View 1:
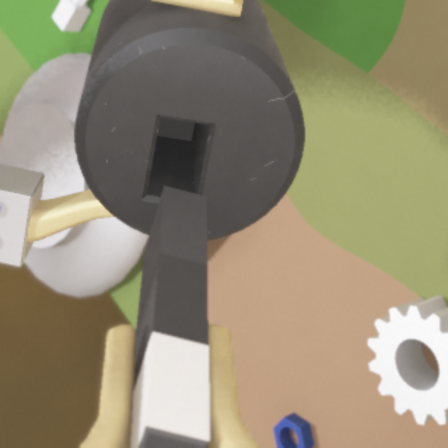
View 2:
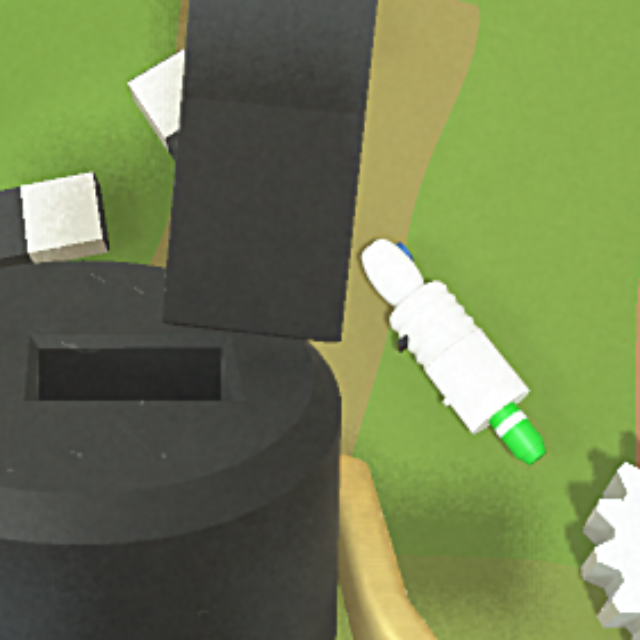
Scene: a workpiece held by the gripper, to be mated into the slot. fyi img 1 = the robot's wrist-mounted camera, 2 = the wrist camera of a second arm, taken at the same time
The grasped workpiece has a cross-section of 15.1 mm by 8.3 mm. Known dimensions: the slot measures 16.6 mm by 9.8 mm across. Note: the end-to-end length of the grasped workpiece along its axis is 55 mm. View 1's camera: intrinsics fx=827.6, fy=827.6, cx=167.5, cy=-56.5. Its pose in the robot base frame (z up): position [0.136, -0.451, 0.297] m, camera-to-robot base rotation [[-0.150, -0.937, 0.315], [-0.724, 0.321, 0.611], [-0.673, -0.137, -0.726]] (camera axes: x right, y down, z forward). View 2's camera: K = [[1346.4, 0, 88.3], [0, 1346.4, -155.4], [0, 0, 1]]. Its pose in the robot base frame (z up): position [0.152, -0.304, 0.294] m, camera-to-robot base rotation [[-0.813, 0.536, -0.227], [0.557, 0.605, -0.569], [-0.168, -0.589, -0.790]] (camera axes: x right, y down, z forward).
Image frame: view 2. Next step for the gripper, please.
Swing the workpiece's tail end 4.3 degrees to the left, pivoting on its tip. Turn it 5.3 degrees anticlockwise, as seen from its tail end. Move the workpiece 0.0101 m to the left and 0.0019 m nearer to the camera. Then push it straight in.

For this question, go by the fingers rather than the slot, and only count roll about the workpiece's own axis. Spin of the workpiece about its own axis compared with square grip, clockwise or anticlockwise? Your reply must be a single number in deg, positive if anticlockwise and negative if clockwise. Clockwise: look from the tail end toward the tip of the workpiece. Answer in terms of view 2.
-15.1

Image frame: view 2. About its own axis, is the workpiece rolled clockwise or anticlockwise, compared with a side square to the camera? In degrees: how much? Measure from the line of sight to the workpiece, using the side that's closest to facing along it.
4.1 degrees anticlockwise

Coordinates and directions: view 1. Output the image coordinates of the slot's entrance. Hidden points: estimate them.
[178, 162]

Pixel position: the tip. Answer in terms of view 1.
[175, 223]

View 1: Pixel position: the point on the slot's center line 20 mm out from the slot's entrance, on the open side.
[180, 217]

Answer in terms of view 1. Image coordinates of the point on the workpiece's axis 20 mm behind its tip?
[171, 294]

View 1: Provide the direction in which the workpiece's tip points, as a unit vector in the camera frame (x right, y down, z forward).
[0.04, -0.27, 0.96]

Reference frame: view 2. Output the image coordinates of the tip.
[249, 313]

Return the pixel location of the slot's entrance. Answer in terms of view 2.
[132, 366]

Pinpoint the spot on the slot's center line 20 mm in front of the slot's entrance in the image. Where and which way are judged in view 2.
[132, 144]

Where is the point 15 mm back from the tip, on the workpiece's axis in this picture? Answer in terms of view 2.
[265, 149]

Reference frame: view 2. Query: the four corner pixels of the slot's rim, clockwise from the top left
[38, 339], [221, 338], [233, 395], [34, 395]

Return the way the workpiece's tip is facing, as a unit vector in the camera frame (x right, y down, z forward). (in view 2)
[-0.07, 0.99, 0.15]

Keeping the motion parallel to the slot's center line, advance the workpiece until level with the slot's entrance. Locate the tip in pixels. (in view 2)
[248, 359]

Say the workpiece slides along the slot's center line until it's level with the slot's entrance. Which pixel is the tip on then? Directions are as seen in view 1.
[174, 211]

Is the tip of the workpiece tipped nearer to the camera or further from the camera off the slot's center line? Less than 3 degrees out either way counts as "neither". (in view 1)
nearer

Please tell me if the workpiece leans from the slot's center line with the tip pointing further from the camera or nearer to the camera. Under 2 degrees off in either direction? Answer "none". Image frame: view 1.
nearer
